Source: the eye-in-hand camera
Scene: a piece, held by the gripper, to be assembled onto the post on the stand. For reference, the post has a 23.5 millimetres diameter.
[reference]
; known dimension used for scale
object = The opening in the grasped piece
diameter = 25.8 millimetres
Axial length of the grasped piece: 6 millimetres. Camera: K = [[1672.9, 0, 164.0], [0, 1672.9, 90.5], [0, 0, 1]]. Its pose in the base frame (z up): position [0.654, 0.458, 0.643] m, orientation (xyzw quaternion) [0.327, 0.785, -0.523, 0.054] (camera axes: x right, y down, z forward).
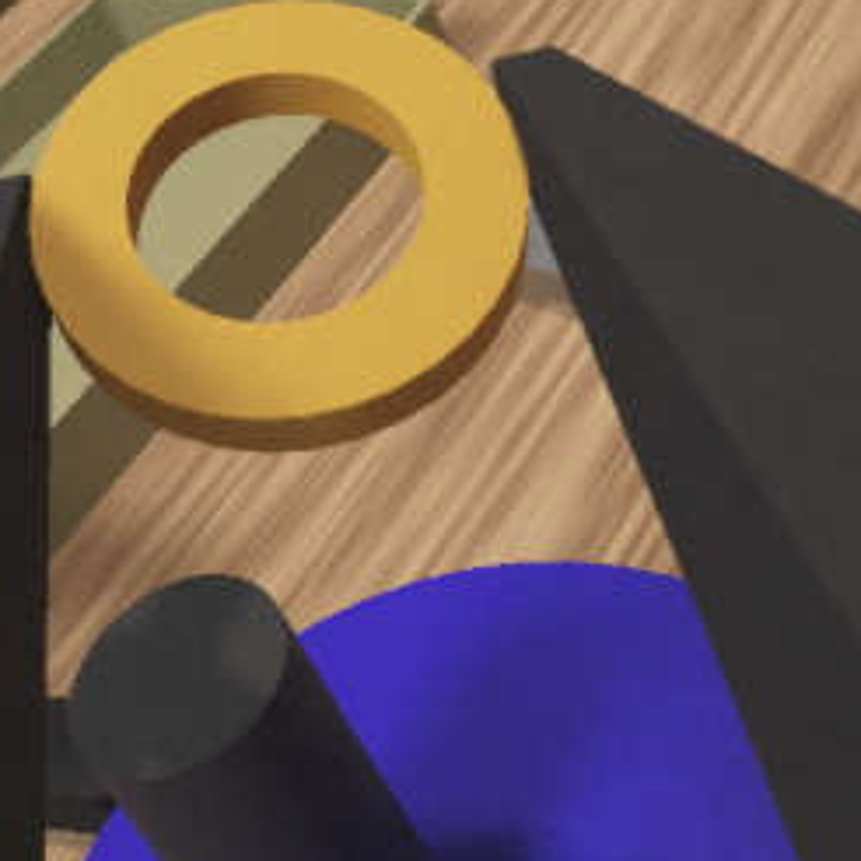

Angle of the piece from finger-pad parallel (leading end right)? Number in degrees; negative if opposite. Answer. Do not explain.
-3.4

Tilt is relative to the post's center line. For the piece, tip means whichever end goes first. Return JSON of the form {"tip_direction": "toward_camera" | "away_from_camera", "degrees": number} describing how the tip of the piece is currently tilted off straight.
{"tip_direction": "away_from_camera", "degrees": 26.1}

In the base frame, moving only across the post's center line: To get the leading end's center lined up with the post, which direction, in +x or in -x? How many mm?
+x, 29 mm

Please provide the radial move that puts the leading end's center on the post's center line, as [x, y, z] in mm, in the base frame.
[28.7, -5.5, 0.0]

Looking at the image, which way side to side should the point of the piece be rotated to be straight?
Right

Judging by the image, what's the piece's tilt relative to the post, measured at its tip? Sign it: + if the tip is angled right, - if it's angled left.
-6.3°

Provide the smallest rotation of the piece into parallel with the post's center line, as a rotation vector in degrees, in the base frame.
[27, 1, 0]

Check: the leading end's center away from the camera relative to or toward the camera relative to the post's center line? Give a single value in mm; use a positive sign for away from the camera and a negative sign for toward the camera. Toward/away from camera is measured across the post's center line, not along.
0

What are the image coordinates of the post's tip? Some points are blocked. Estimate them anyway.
(175, 671)

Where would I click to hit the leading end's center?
(281, 231)

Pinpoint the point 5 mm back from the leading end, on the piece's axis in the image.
(275, 200)

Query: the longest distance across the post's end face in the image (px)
246 px

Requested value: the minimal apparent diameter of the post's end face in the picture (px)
171 px

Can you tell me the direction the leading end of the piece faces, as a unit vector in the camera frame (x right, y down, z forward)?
[0.16, 0.61, 0.78]

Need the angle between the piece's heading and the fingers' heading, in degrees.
62.4°

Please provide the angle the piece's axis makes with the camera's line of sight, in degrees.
33.2°

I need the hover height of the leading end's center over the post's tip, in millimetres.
37 mm

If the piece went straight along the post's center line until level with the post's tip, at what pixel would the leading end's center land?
(428, 509)

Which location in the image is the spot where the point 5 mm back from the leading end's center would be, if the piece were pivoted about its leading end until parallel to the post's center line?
(258, 188)
